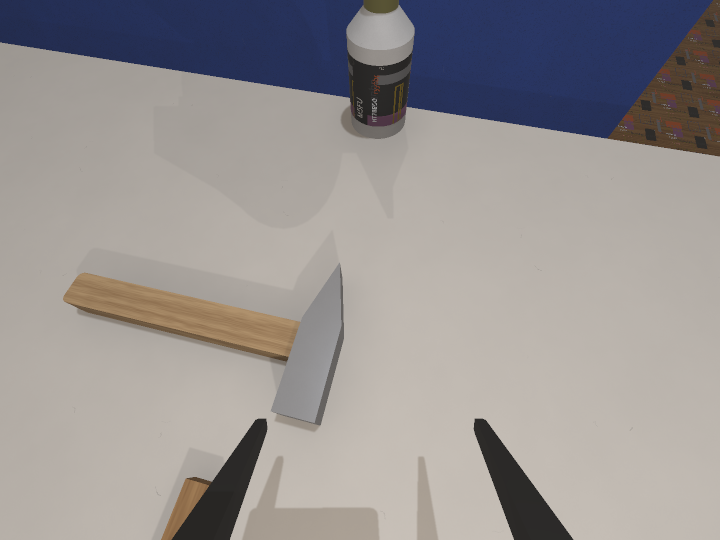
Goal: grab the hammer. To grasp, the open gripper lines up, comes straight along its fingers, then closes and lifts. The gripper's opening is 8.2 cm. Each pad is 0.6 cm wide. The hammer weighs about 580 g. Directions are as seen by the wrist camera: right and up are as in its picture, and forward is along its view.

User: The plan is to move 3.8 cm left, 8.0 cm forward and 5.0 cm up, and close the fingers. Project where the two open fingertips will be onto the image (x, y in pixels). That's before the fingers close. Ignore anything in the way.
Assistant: (241, 287) and (371, 285)

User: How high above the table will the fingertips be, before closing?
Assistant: 5.5 cm

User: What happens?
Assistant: The fingers miss it, and close on air.

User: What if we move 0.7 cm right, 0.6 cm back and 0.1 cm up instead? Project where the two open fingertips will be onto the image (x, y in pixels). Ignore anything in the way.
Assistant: (282, 427) and (499, 427)

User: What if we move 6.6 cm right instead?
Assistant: (432, 423) and (642, 423)
